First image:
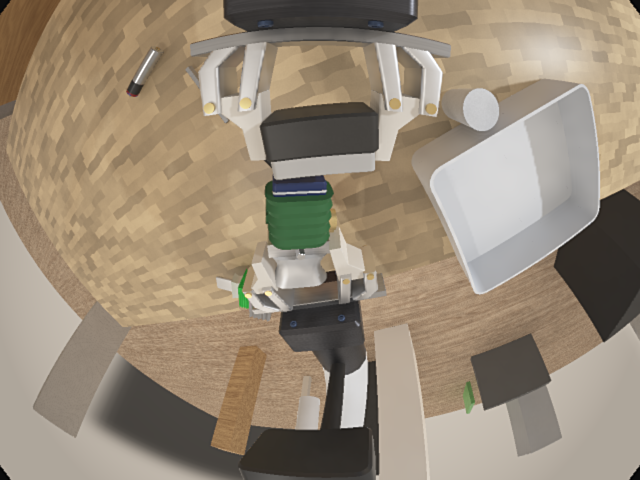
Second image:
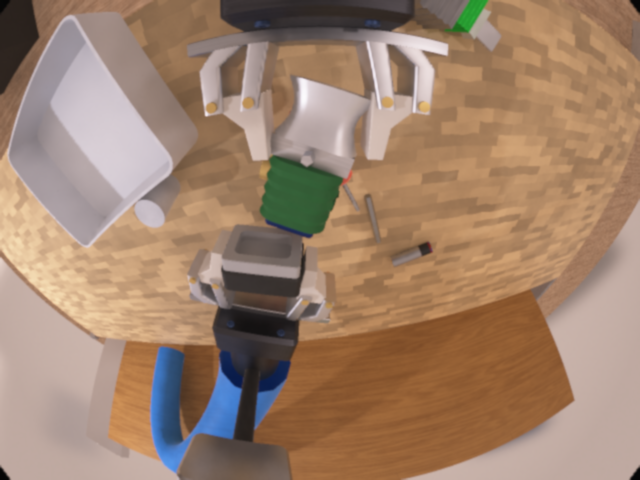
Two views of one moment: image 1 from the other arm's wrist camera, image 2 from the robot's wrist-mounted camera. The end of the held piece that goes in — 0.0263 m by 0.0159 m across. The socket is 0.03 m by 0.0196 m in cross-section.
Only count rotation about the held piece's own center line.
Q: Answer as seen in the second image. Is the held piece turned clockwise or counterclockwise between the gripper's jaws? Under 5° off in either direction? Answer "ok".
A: Clockwise
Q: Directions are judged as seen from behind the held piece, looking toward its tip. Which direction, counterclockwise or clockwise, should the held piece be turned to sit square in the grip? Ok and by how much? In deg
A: Counterclockwise, 9.7°
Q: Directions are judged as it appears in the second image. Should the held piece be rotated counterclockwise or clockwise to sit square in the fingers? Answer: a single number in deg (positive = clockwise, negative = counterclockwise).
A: -9.7
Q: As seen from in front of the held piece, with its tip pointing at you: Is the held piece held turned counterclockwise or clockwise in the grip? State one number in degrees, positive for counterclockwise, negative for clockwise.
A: 9.7
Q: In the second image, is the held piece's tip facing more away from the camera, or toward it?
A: Away
